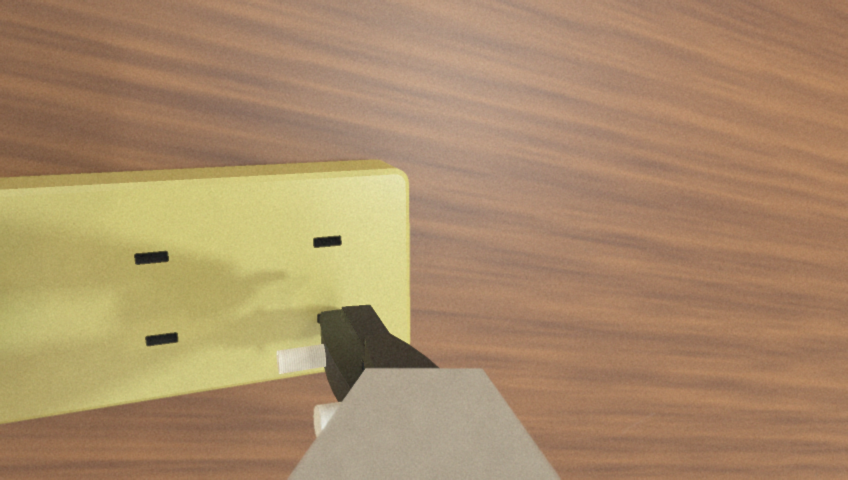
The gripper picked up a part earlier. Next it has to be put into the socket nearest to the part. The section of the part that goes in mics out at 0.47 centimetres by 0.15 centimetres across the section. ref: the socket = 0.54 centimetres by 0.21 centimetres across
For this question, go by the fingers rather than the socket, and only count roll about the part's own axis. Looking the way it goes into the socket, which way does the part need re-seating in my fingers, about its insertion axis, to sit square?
Counterclockwise
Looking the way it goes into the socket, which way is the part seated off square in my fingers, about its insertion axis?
Clockwise
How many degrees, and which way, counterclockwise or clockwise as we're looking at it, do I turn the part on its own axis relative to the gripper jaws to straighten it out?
4.1 degrees counterclockwise
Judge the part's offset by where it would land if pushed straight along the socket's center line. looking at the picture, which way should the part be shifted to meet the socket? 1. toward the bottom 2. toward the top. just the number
2
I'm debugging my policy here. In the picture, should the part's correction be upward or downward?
Upward
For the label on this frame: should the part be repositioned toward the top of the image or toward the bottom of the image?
Top
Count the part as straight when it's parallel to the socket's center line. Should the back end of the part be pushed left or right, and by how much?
Left, 2.1°
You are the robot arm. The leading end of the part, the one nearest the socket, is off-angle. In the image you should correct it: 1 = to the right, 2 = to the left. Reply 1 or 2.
1
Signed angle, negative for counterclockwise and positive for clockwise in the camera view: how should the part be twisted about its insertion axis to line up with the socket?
-4.2°
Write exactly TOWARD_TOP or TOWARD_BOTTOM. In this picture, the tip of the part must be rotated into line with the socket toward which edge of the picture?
TOWARD_BOTTOM
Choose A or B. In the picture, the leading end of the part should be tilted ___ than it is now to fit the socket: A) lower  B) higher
A
